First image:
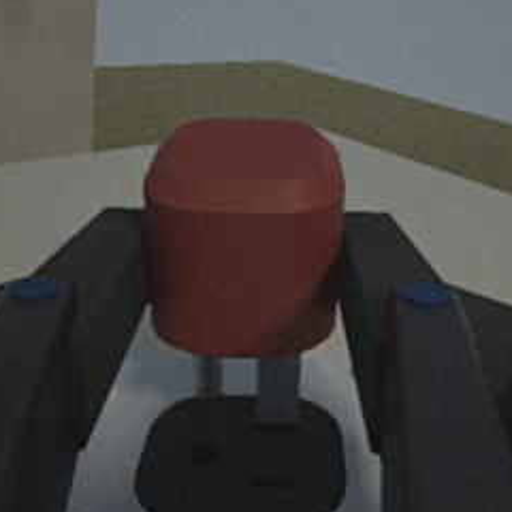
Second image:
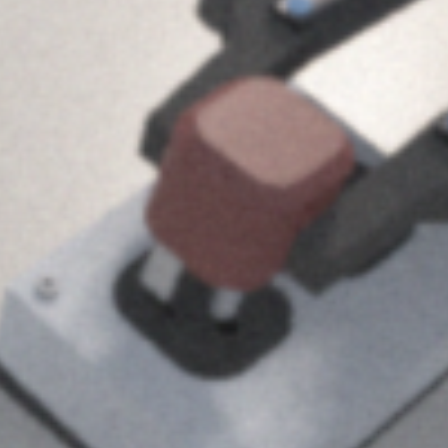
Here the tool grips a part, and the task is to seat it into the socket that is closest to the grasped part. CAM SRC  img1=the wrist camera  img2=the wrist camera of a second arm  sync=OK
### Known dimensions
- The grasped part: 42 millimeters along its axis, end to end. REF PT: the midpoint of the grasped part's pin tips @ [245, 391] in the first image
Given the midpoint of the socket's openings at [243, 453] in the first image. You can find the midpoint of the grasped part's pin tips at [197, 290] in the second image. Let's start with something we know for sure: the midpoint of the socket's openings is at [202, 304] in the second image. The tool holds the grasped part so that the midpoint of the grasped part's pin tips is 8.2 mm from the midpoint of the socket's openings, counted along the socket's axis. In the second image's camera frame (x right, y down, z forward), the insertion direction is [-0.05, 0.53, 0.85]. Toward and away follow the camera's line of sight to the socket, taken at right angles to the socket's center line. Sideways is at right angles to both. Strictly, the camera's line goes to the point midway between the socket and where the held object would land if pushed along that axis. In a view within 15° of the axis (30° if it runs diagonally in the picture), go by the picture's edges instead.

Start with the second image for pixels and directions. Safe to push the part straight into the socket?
Not yet. Tilt the part's back end 2 degrees to the left and 6 degrees toward the viewer, pivoting on its tip. Move the part 1.8 mm to the right and 3.8 mm away from the viewer. Then guide it straight in.

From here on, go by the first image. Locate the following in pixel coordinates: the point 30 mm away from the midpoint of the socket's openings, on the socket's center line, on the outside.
[244, 279]

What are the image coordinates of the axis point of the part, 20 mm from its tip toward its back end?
[245, 285]

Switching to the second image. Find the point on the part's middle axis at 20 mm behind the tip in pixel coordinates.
[230, 218]

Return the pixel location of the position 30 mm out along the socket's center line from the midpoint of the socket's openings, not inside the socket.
[241, 206]

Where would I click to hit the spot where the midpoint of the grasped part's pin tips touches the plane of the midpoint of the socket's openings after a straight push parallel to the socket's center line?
[187, 315]

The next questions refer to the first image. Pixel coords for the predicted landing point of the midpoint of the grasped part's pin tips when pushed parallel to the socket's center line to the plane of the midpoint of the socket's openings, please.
[244, 434]

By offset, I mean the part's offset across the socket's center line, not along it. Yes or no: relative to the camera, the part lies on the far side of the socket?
Yes
